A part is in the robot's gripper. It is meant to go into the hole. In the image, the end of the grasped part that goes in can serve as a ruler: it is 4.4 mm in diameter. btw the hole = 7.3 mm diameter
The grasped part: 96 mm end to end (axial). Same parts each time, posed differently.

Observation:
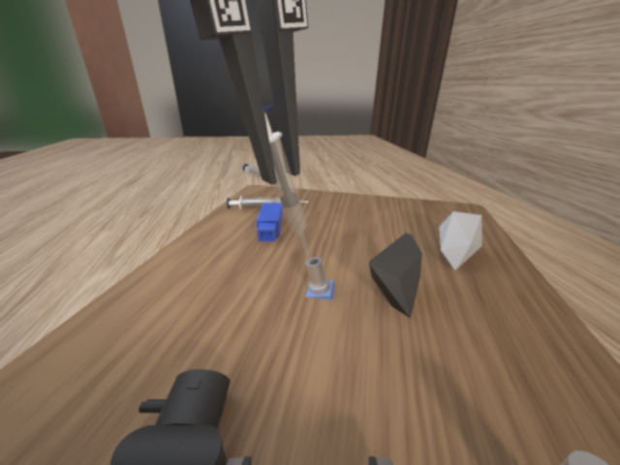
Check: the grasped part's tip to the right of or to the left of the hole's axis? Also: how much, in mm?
3.0 mm left
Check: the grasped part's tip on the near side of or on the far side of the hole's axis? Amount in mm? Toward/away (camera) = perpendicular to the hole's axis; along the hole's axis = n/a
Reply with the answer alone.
3.7 mm to the far side
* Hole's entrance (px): (313, 261)
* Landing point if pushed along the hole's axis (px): (308, 260)
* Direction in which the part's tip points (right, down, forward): [0.26, 0.85, 0.46]

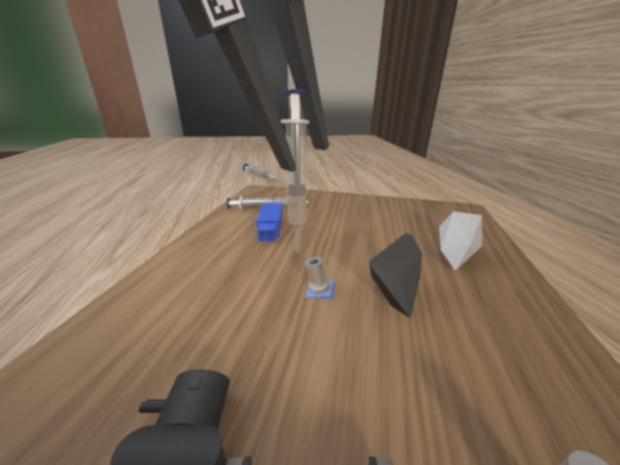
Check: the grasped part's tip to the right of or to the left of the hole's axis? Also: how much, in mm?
8.9 mm left
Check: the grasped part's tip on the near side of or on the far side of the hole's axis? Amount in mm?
4.9 mm to the near side
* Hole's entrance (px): (313, 261)
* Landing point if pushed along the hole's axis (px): (302, 268)
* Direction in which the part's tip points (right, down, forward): [0.00, 0.95, 0.32]
